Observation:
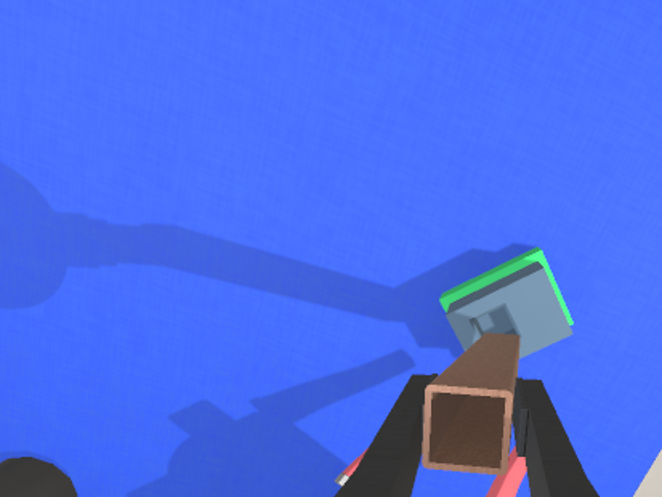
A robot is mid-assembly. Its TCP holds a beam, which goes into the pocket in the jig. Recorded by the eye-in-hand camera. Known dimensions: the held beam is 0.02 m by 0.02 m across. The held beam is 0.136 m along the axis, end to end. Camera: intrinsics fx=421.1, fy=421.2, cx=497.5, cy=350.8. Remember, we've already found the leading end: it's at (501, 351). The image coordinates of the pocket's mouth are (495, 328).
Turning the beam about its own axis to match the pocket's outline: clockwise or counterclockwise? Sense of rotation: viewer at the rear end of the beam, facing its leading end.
counterclockwise
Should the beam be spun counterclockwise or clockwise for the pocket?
Counterclockwise
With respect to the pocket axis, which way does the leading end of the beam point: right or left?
right
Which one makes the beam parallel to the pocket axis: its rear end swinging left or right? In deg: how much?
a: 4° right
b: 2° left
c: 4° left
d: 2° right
a
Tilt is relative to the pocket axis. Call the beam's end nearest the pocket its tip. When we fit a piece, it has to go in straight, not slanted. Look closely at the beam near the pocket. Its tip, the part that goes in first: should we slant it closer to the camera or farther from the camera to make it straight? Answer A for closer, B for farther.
A
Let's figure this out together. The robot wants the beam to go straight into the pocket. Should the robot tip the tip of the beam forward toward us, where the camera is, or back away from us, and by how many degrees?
Forward toward us, 12 degrees.
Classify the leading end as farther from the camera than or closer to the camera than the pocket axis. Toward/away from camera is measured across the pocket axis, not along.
farther
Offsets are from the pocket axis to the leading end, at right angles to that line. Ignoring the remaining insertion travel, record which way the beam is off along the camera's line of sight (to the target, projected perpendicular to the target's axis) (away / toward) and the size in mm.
Away, 4.9 mm
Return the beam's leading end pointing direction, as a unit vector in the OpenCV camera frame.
[0.07, -0.13, 0.99]
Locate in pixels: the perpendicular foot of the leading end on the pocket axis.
(497, 343)
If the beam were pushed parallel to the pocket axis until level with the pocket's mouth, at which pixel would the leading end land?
(499, 336)
